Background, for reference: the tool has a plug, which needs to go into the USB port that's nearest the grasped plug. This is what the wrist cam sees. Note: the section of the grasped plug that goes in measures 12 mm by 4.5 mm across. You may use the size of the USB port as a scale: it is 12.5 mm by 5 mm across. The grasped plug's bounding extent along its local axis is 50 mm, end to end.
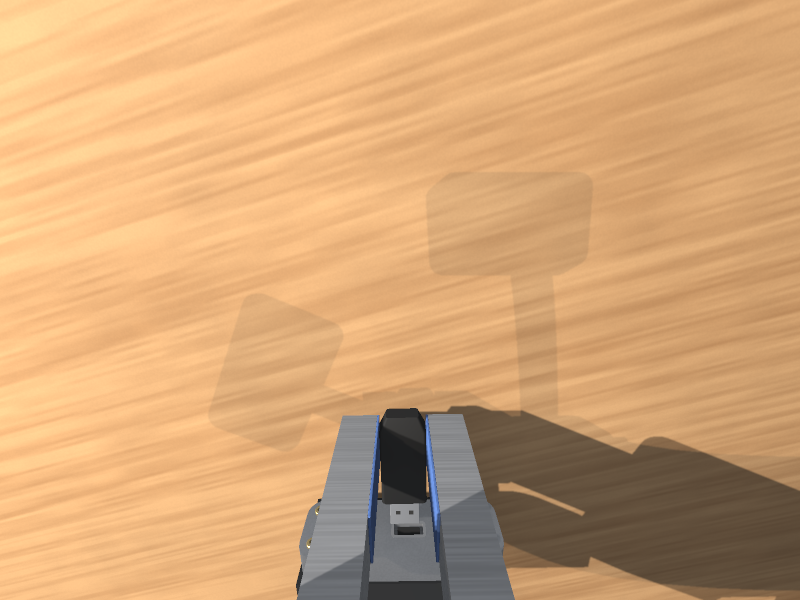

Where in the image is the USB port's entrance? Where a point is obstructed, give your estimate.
[408, 529]
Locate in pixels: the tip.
[405, 519]
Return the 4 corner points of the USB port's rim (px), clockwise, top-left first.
[393, 523], [422, 523], [423, 534], [393, 535]
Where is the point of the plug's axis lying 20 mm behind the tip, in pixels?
[403, 478]
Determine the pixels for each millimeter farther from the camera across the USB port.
2.3
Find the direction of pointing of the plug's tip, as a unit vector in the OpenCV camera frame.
[0.03, 0.97, 0.23]
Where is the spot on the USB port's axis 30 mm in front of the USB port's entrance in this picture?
[408, 473]
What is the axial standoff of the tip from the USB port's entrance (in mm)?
5.6
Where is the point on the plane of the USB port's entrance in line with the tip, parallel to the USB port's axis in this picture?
[405, 529]
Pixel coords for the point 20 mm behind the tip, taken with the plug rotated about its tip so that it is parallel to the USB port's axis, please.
[404, 481]
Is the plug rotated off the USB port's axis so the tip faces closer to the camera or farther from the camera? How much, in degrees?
5.0 degrees closer
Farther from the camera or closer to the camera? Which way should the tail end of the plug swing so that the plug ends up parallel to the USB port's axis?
Closer
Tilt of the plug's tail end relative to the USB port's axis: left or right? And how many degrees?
0.7 degrees left
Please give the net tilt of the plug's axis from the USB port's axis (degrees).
5.0
